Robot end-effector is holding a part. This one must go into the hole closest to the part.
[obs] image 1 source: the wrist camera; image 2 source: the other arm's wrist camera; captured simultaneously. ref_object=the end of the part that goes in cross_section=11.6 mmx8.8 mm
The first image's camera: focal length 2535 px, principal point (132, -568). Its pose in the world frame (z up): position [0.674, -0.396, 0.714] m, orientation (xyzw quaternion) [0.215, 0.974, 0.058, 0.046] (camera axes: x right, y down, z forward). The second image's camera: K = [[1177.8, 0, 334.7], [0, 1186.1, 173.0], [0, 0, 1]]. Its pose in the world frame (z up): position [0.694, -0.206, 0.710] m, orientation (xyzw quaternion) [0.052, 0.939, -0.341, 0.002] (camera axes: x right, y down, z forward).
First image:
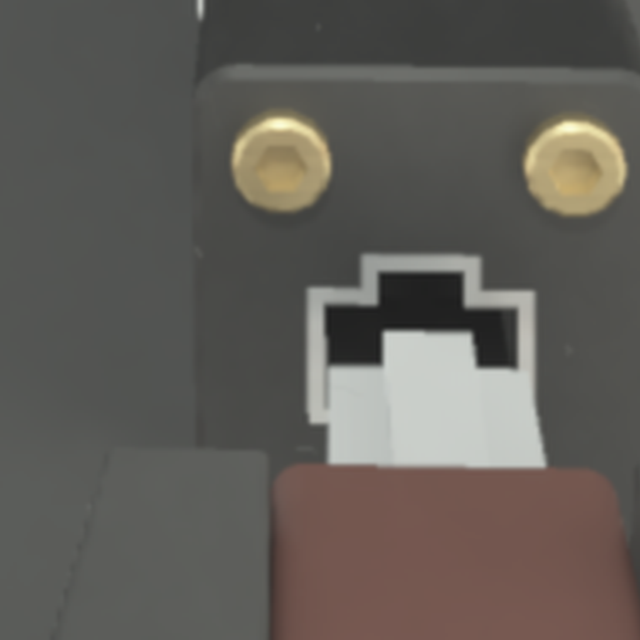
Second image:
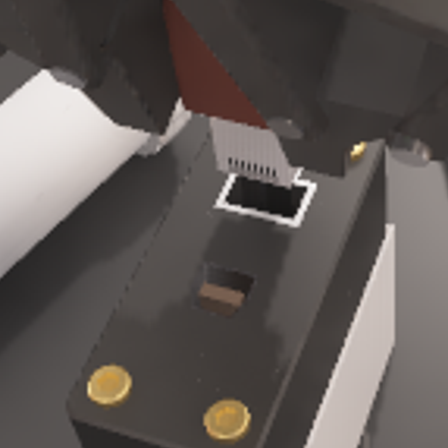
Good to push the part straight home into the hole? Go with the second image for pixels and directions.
Yes. It's lined up and straight, so slide it straight in.
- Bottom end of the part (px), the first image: (427, 419)
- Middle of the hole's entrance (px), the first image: (421, 357)
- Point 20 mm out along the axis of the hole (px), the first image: (439, 542)
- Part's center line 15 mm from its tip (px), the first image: (442, 567)
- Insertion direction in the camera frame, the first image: [0.06, -0.13, 0.99]
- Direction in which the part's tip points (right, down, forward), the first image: [0.06, -0.13, 0.99]
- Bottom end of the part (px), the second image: (262, 163)
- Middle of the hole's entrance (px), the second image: (266, 195)
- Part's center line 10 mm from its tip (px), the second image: (256, 119)
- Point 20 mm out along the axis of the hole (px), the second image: (254, 107)
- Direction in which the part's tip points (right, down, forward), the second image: [0.04, 0.64, 0.77]
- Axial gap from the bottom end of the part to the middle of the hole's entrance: 7.5 mm
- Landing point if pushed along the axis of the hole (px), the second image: (266, 194)
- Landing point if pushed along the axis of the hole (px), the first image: (421, 356)
